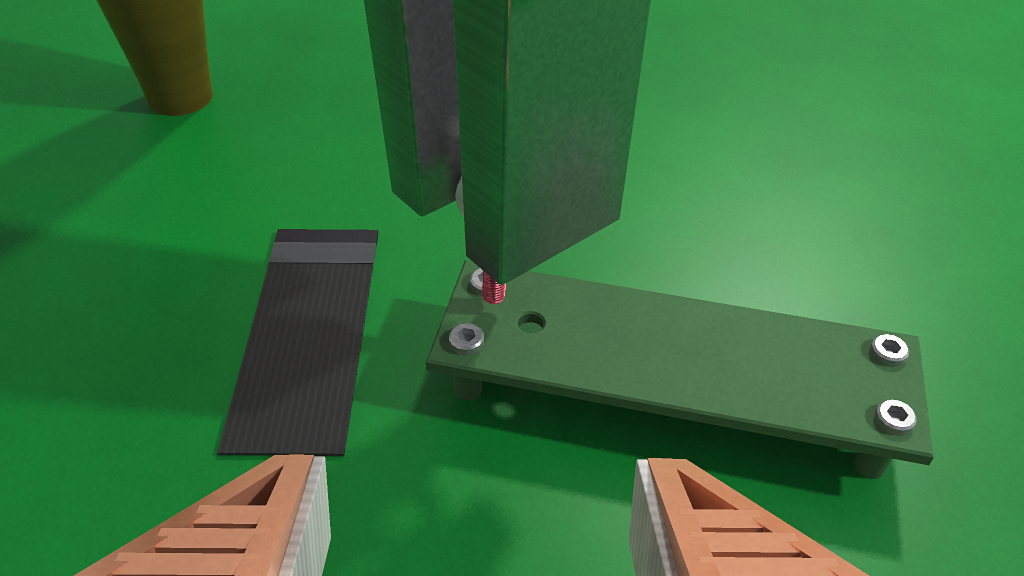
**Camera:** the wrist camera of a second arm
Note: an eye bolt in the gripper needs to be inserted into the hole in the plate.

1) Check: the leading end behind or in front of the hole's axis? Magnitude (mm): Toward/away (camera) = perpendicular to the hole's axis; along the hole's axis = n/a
3 mm behind
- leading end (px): [493, 296]
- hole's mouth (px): [530, 322]
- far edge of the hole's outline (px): [530, 312]
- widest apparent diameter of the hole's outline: 26 px
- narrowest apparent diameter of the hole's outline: 19 px
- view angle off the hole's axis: 42°
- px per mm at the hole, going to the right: 5.9
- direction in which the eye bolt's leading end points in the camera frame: [-0.06, 0.66, 0.75]
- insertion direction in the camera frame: [-0.01, 0.70, 0.71]
